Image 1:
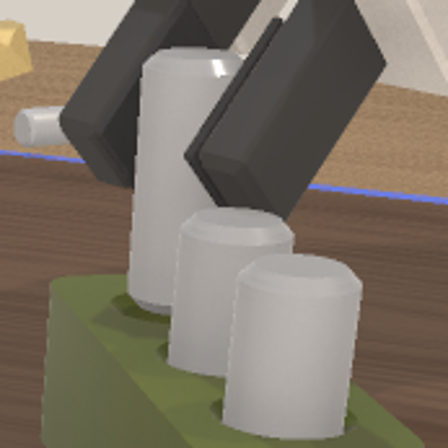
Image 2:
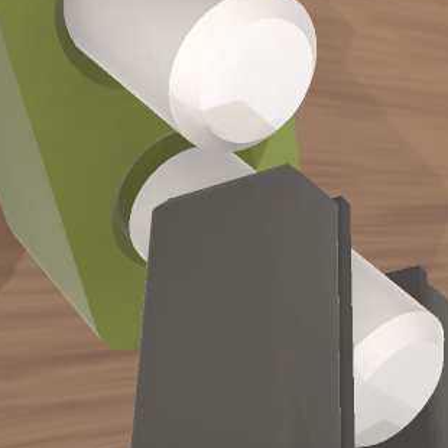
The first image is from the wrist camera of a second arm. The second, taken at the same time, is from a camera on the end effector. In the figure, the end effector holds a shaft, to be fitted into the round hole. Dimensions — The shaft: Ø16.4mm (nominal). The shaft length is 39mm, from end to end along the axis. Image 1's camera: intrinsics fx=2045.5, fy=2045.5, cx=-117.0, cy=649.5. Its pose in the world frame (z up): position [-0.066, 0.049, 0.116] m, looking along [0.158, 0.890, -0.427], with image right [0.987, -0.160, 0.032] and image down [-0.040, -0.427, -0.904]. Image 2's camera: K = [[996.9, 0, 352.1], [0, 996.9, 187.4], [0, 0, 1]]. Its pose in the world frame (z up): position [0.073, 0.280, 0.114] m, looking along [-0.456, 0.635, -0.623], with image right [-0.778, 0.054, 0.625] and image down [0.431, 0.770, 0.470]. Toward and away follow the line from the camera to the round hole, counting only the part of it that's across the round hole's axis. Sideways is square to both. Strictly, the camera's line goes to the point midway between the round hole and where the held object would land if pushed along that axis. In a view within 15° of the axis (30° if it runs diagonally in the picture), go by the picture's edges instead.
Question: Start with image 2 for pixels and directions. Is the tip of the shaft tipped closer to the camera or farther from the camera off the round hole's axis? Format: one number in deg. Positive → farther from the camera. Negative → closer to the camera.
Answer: -1
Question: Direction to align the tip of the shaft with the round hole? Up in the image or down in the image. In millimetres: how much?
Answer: up, 1 mm
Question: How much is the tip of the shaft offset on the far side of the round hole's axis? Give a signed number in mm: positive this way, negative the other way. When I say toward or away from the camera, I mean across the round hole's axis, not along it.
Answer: -1
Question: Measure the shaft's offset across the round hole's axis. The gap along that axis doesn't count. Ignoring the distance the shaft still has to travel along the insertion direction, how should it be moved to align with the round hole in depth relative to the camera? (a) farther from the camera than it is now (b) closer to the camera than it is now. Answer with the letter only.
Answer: a
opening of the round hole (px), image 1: (172, 306)
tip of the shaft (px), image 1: (178, 305)
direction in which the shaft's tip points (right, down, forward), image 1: [-0.02, 0.91, 0.41]
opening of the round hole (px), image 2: (186, 197)
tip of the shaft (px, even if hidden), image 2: (181, 198)
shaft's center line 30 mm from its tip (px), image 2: (337, 340)
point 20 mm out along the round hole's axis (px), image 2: (282, 284)
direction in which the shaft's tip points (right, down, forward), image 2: [-0.64, -0.48, 0.61]
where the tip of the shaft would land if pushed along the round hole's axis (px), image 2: (180, 197)
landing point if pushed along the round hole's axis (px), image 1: (177, 307)
